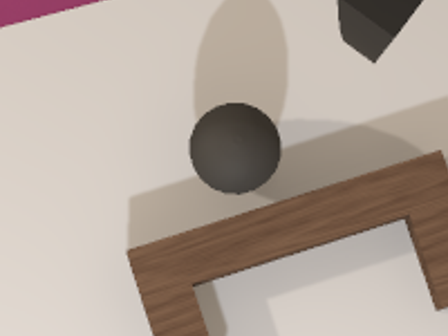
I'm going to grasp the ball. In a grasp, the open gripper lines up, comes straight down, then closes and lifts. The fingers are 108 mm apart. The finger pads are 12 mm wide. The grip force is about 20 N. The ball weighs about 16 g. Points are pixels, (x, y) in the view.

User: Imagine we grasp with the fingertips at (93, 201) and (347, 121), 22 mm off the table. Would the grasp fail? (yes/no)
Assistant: no
